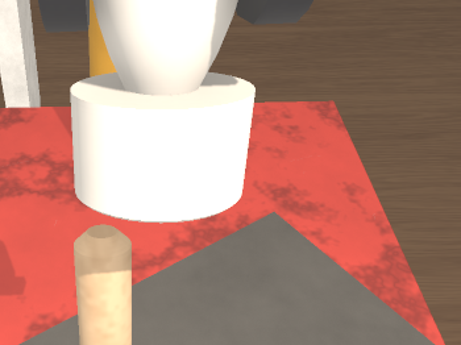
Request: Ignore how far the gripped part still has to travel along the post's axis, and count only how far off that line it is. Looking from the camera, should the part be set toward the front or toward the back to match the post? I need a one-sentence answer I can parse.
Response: It should be set toward the back.

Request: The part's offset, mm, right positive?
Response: 6 mm

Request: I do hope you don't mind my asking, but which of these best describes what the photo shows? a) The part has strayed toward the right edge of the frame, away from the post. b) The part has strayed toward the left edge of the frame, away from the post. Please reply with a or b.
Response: a
